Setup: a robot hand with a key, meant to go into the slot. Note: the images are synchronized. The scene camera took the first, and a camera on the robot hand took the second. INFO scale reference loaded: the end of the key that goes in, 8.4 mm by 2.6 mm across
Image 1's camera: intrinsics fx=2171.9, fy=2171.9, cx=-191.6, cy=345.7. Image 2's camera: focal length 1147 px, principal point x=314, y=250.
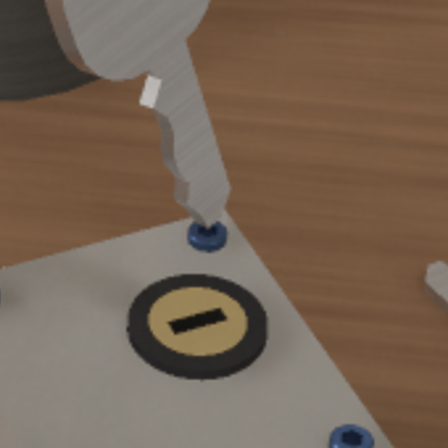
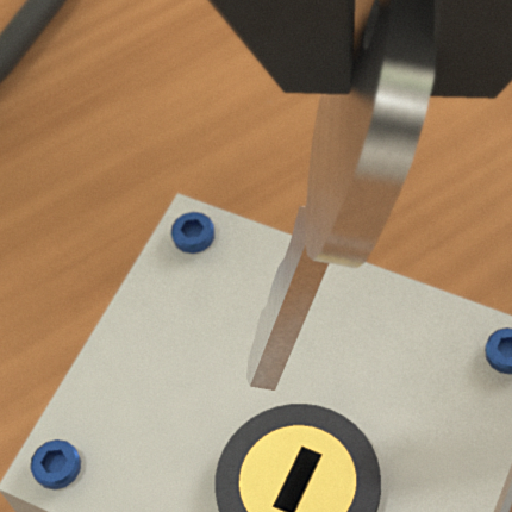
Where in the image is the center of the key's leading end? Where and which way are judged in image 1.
x=208, y=220

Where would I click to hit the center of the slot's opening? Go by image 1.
x=197, y=321

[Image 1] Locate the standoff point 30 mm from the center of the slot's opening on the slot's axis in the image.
x=211, y=165

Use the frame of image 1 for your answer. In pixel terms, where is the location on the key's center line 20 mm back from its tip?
x=171, y=103

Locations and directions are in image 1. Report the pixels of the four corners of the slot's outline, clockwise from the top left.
x=166, y=322, x=220, y=307, x=228, y=320, x=174, y=335

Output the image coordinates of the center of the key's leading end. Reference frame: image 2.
x=259, y=370

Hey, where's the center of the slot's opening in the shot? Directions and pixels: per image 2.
x=297, y=480

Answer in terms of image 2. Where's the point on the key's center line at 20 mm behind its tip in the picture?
x=304, y=255

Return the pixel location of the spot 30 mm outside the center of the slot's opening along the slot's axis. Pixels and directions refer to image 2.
x=283, y=376

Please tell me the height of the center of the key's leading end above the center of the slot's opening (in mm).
24 mm

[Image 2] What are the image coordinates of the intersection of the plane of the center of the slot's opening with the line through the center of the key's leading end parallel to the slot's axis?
x=273, y=453

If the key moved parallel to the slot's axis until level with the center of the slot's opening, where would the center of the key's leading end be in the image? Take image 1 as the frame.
x=197, y=343

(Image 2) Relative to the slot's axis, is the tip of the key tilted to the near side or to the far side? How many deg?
near side, 5 deg

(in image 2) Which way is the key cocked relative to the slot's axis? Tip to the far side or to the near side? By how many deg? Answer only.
near side, 5 deg

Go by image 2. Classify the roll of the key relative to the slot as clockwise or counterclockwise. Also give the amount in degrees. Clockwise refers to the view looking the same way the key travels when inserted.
counterclockwise, 21 deg

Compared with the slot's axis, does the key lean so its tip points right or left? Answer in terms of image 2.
left

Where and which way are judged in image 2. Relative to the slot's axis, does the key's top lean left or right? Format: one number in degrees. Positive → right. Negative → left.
17

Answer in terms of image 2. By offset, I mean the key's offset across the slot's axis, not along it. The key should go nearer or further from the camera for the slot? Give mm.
Nearer, 4 mm.

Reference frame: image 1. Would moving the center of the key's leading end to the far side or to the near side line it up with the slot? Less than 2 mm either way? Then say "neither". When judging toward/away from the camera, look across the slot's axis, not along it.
far side

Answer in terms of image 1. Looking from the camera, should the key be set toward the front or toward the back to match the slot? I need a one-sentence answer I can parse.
It should be set toward the back.
